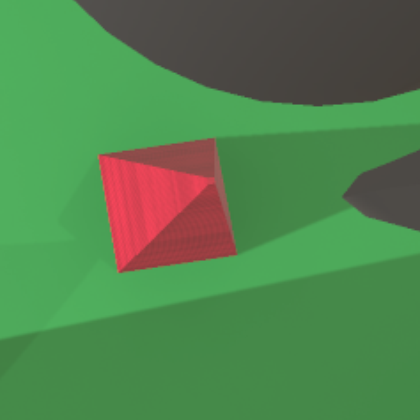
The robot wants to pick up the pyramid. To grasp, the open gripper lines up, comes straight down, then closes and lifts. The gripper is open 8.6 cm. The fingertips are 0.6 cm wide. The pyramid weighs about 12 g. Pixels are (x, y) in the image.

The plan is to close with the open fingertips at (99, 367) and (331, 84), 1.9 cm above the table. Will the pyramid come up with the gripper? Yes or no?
No
